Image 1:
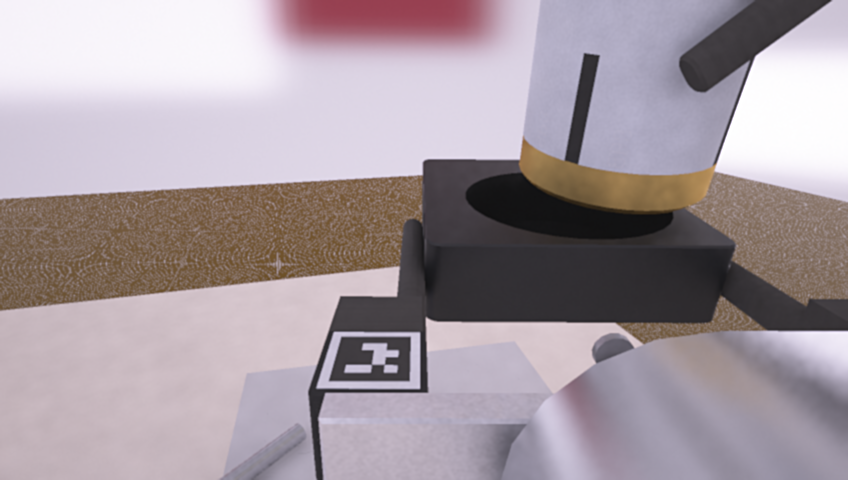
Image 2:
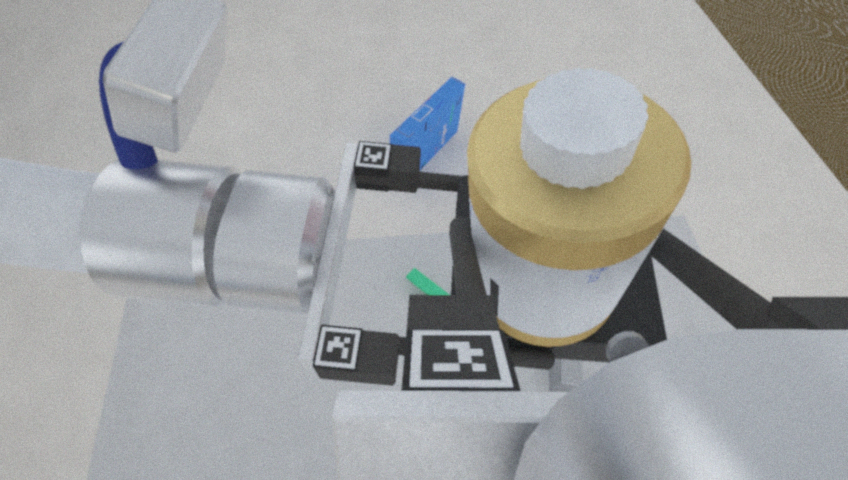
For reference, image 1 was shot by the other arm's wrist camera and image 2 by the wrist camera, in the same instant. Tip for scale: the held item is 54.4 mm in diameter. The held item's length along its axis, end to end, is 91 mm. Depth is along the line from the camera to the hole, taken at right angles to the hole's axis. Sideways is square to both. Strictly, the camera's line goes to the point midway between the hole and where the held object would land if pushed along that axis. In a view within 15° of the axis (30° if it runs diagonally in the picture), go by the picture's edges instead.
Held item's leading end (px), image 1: (606, 177)
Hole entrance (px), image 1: (563, 199)
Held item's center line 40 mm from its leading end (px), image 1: (639, 37)
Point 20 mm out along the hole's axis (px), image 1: (573, 135)
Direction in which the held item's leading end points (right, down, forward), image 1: [-0.02, 0.86, 0.50]
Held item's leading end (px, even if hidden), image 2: (543, 281)
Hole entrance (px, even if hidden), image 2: (534, 260)
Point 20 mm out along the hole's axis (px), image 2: (544, 235)
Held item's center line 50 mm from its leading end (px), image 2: (560, 210)
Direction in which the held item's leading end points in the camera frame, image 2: [0.12, 0.51, 0.85]
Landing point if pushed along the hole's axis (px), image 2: (539, 288)
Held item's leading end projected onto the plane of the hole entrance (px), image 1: (603, 197)

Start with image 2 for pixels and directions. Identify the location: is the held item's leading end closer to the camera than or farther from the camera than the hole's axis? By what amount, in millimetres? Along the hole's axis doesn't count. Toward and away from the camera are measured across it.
Closer, 11.3 mm

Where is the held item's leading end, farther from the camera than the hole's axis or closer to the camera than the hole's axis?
Closer

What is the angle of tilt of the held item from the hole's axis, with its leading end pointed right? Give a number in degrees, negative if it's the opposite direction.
5.4

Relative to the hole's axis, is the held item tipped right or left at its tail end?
Left

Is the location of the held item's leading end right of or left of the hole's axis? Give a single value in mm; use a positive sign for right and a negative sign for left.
6.4

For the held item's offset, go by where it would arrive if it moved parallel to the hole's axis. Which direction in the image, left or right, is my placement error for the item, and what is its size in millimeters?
Right, 6.4 mm
